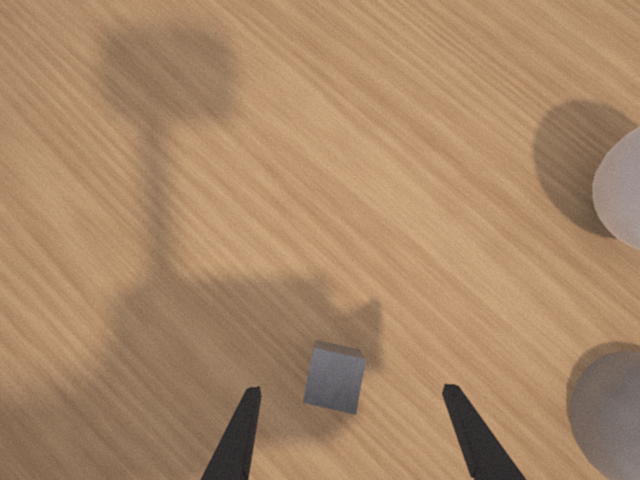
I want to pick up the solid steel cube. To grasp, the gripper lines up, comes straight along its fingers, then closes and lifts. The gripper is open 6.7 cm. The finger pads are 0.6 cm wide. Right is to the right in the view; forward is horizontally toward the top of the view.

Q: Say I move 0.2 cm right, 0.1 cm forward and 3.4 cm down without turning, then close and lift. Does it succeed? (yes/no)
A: yes
